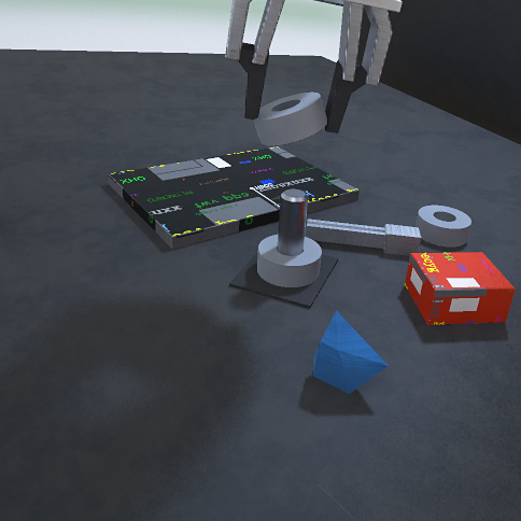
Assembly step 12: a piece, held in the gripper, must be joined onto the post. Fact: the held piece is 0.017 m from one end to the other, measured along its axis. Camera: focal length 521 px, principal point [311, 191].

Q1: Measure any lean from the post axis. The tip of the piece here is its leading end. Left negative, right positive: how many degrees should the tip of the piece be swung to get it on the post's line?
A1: -22°
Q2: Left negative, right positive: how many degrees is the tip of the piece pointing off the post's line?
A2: 22°
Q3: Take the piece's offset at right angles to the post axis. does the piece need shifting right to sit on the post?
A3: yes
